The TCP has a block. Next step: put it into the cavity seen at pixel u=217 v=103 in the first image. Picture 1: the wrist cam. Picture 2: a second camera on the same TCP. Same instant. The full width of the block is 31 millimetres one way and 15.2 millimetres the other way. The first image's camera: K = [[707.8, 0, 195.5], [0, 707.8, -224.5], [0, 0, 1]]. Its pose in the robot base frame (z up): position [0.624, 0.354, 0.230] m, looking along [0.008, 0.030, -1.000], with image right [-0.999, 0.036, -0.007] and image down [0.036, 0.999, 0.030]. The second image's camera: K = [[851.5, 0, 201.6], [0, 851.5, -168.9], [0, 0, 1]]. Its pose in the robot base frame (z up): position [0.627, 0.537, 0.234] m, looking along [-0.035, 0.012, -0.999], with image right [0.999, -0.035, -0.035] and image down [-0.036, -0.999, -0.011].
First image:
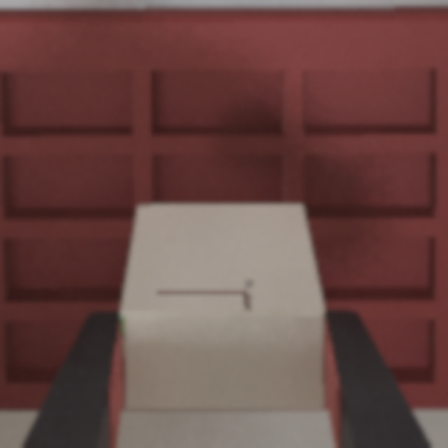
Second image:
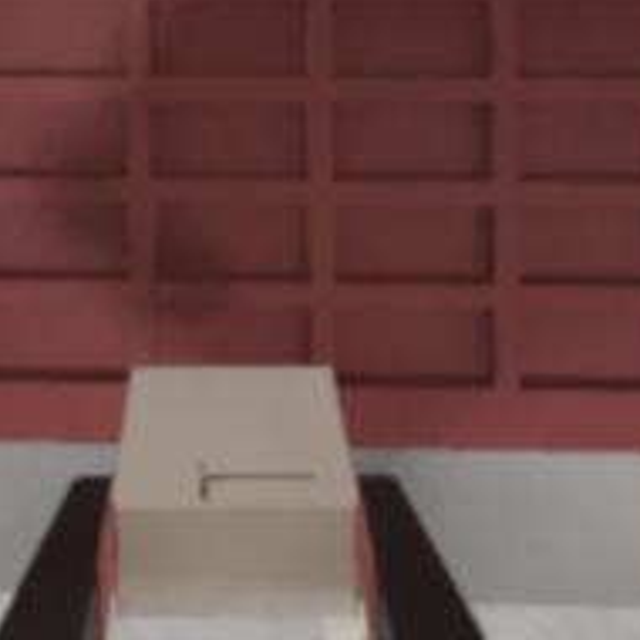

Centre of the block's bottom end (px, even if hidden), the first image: [220, 242]
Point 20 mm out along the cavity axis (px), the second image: [231, 413]
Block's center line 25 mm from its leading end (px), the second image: [235, 546]
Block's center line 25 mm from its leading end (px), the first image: [223, 350]
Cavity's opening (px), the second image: [231, 345]
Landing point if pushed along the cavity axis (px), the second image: [232, 296]
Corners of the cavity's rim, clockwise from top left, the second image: [151, 304], [311, 306], [311, 387], [151, 384]
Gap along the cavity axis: 34.3 mm
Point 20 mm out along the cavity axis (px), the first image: [220, 149]
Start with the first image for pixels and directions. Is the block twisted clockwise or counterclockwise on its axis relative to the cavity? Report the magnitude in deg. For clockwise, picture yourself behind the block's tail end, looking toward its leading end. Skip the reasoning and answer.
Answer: Counterclockwise, 0.8°
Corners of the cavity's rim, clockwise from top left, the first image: [151, 70], [284, 69], [284, 135], [151, 136]
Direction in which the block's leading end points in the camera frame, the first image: [0.02, -0.01, 1.00]
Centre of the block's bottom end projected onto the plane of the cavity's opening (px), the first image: [216, 143]
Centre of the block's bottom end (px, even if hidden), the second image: [232, 412]
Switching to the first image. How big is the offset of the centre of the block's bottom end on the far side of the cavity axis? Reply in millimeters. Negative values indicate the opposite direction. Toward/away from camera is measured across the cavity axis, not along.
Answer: 9.7
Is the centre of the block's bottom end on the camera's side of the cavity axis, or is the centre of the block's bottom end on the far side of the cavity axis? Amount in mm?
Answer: Far side, 9.7 mm
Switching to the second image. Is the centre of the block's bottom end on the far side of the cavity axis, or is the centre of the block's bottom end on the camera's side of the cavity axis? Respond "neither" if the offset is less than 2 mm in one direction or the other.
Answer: Camera's side
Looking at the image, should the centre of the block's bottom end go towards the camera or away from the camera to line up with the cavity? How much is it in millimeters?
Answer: Away, 9.7 mm
